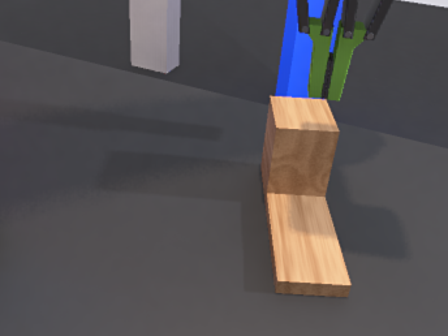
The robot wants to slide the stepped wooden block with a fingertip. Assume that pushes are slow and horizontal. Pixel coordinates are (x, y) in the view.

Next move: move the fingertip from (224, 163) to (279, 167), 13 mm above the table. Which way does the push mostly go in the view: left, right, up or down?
right

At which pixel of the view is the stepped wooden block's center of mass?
(297, 167)

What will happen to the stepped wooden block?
It slides, and turns clockwise by about 25° (seen from above).
